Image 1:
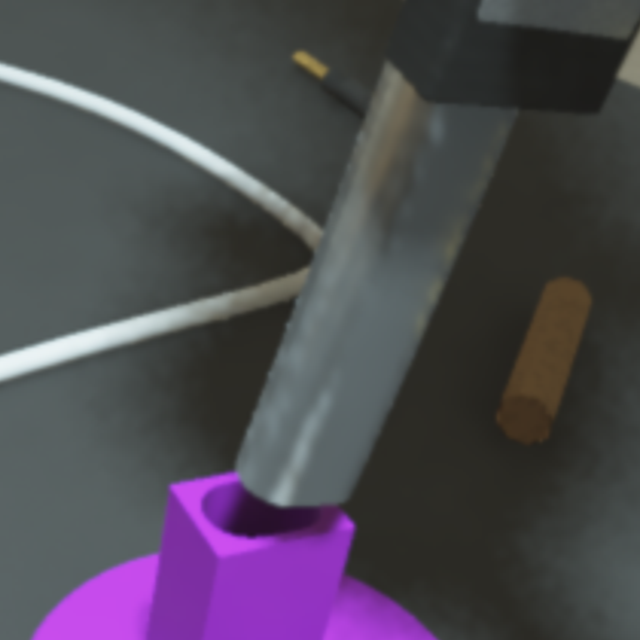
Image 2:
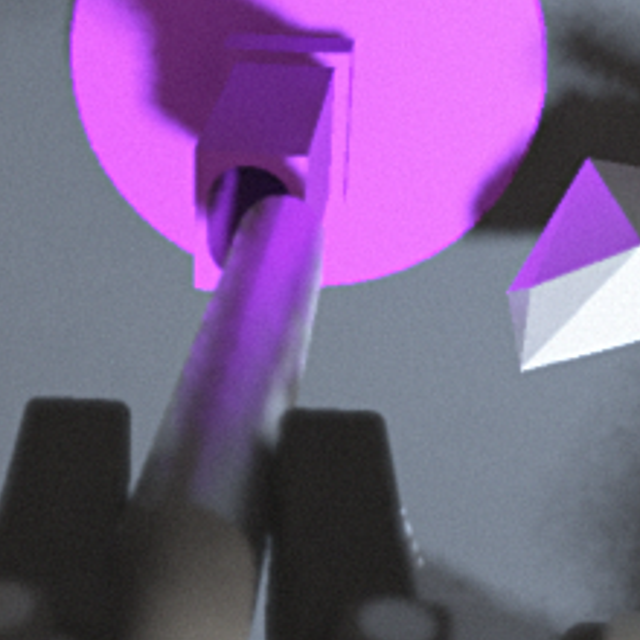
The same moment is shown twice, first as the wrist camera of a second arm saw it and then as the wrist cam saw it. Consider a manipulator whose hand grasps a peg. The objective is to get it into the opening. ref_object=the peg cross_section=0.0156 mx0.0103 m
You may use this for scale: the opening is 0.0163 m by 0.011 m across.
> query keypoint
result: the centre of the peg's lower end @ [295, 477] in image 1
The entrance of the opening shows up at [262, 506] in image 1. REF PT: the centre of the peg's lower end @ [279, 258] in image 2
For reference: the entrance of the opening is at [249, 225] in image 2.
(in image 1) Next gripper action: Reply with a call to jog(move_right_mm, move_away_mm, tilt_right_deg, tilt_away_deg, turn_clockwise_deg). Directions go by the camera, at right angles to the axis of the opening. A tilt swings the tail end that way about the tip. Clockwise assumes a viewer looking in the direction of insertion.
jog(-3.2, 4.0, -8, -3, -2)
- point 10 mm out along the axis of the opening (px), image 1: [275, 443]
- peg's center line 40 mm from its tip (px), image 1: [413, 187]
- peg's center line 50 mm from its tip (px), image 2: [226, 440]
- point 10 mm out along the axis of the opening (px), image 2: [235, 261]
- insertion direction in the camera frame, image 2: [0.20, -0.53, 0.82]
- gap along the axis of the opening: 8.7 mm
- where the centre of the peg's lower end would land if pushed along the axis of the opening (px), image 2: [289, 226]
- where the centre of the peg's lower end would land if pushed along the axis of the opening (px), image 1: [282, 531]
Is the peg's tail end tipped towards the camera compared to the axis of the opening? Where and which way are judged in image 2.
yes
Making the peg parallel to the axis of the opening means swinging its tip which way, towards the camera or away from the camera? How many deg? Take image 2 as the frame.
towards, 9°
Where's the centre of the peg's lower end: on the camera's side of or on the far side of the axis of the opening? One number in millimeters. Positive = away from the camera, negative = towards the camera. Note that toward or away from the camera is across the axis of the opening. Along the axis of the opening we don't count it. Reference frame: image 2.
-1.6
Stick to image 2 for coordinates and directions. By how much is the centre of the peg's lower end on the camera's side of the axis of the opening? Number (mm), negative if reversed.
1.6
